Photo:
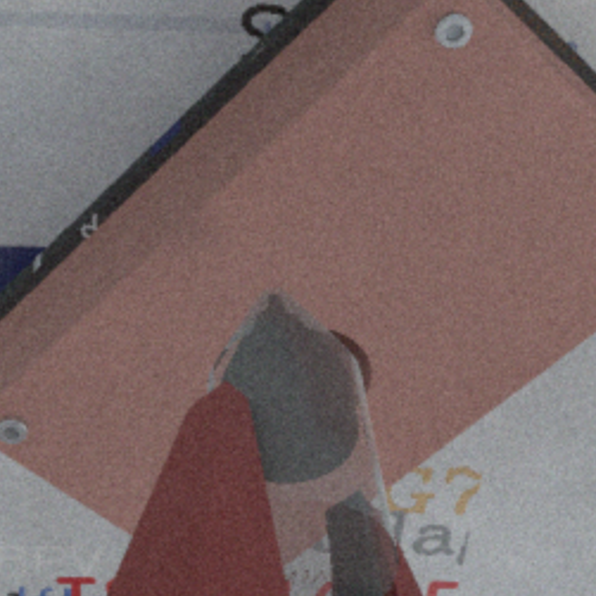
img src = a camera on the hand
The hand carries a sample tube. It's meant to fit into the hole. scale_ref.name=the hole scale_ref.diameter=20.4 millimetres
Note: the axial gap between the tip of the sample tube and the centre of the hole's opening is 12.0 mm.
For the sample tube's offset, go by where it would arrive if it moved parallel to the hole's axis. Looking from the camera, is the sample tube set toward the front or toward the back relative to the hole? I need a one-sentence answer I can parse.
It is set toward the front.

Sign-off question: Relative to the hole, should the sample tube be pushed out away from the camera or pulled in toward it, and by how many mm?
Out away from the camera, 25 mm

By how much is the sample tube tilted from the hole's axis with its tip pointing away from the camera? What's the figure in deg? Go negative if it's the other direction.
-1.3

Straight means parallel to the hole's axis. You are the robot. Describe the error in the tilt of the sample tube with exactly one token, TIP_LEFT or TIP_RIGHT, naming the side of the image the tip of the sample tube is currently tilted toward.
TIP_RIGHT

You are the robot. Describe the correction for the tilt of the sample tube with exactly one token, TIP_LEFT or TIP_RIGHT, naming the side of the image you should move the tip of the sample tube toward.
TIP_LEFT

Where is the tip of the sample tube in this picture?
[274, 301]

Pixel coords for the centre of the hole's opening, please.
[308, 378]

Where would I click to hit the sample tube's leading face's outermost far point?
[277, 314]

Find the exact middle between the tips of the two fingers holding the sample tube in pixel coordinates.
[289, 455]

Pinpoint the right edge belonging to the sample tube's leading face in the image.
[291, 298]

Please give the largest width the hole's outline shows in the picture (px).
127

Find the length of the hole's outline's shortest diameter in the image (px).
99

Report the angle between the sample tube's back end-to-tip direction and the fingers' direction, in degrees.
0.0

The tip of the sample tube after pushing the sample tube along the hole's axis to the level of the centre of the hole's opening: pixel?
[266, 253]

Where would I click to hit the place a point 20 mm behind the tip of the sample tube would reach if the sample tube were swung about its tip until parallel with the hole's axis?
[289, 395]
